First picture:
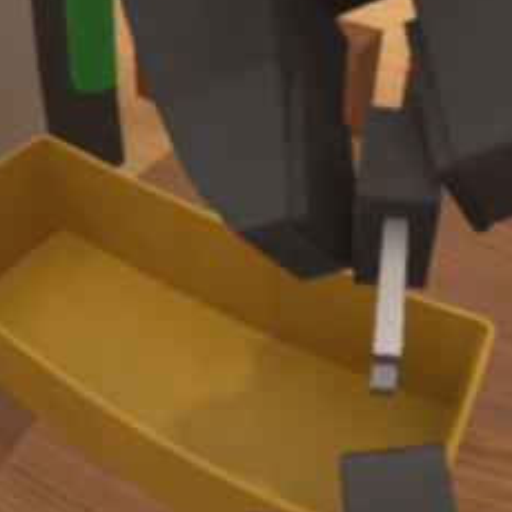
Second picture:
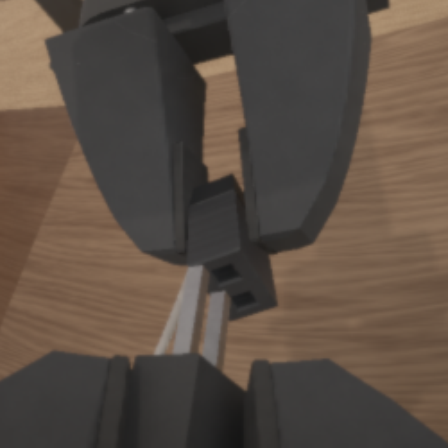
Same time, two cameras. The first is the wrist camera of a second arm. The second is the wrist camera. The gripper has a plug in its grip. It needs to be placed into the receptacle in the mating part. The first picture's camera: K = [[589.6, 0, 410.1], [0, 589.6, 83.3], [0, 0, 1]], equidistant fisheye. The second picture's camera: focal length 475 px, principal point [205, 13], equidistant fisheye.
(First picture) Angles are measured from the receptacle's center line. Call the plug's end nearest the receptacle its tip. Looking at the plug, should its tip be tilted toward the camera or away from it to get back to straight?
away
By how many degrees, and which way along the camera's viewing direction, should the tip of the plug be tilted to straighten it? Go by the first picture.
9° away from the camera
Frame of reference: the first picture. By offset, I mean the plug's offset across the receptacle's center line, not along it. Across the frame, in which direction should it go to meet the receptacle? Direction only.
left
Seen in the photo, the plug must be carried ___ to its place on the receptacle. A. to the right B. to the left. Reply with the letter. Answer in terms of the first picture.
B
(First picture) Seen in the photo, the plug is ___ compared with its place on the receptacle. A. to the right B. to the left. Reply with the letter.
A
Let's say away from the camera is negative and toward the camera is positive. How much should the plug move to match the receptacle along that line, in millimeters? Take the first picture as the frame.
-9.9 mm
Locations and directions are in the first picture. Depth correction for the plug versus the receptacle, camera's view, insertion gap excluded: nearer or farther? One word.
farther
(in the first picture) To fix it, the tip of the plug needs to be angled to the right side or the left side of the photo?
It needs to be angled to the right side.
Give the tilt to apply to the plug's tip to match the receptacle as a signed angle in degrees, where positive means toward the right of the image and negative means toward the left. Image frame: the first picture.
+11°
